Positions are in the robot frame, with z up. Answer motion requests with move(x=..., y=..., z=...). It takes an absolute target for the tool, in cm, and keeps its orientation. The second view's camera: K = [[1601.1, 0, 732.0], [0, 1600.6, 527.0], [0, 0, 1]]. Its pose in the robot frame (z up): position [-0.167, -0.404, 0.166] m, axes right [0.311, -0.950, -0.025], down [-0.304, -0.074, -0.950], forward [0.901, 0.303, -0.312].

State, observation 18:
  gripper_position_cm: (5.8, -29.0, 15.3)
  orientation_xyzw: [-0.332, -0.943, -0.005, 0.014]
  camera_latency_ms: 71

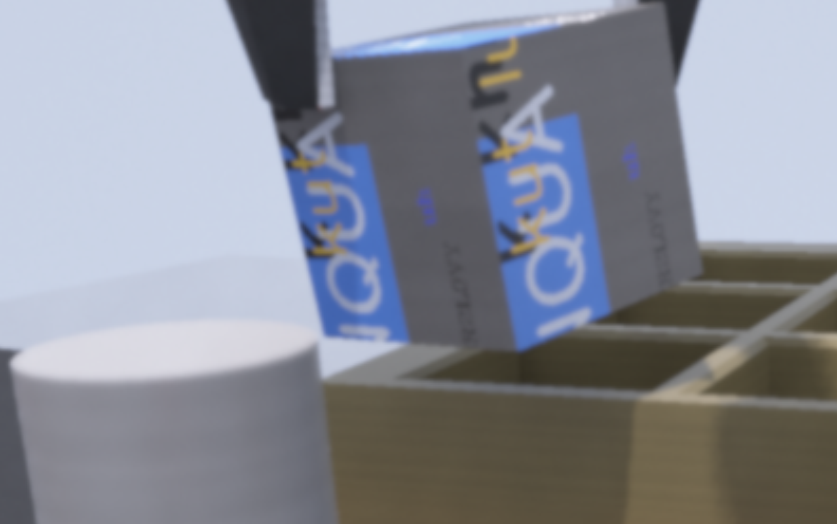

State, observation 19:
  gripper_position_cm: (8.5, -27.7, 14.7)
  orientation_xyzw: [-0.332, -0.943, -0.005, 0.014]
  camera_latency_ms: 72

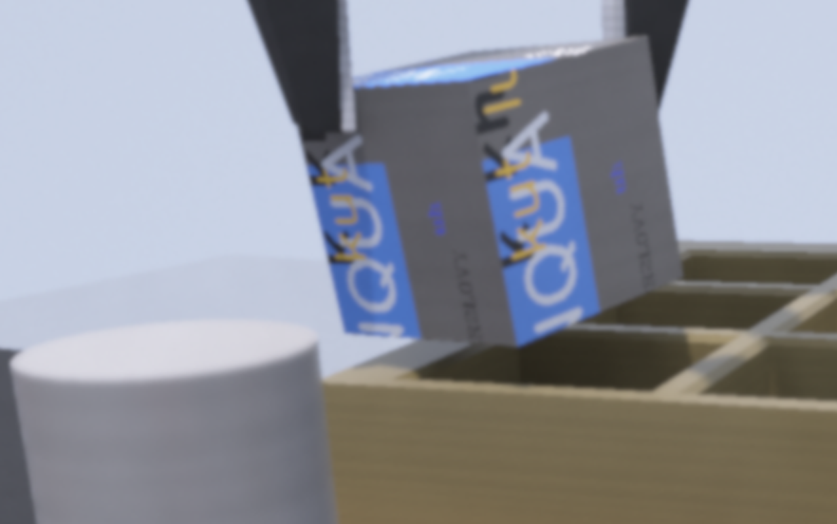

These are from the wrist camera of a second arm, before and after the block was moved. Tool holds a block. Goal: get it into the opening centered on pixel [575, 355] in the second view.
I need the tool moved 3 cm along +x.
move(x=11.5, y=-27.7, z=14.7)
